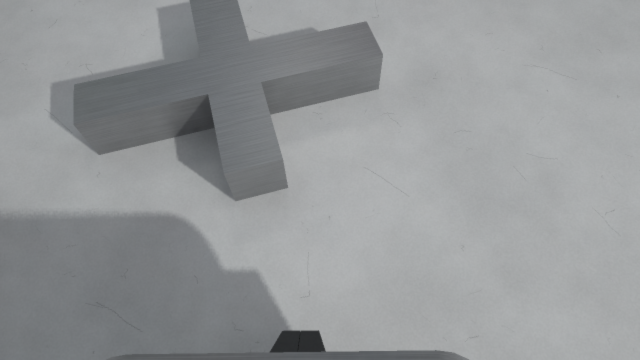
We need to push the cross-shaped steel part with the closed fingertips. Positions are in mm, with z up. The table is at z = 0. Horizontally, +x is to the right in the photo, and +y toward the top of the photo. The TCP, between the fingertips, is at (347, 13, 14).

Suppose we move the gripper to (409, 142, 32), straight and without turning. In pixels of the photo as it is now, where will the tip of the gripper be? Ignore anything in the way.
(446, 20)

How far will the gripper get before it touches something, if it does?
All the way

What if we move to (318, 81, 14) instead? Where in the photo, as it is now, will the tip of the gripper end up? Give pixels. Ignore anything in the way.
(232, 162)

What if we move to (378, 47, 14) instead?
(387, 238)

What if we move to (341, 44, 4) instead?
(288, 258)

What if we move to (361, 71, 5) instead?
(337, 193)

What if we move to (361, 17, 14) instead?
(342, 324)

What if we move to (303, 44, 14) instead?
(180, 248)
